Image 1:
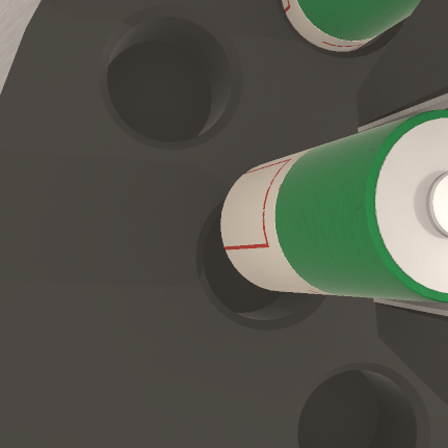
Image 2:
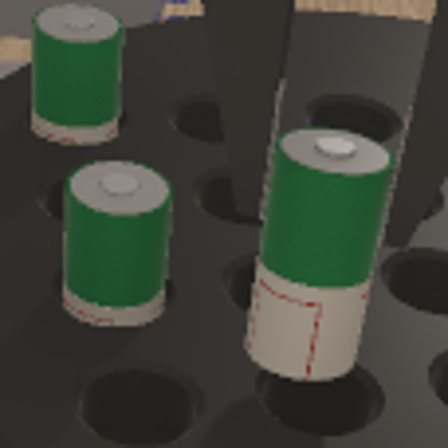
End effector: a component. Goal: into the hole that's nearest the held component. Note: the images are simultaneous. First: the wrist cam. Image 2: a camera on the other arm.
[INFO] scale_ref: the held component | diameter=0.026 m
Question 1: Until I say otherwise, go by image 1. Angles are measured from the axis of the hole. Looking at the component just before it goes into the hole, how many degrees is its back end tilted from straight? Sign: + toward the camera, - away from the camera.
-7°
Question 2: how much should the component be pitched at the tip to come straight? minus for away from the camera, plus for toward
-7°
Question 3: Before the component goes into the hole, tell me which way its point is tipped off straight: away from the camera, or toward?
Toward
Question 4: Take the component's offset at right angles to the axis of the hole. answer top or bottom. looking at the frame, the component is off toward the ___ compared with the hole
top
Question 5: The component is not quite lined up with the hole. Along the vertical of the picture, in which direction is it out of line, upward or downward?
Upward
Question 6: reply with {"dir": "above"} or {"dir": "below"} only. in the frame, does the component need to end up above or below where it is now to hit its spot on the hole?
{"dir": "below"}
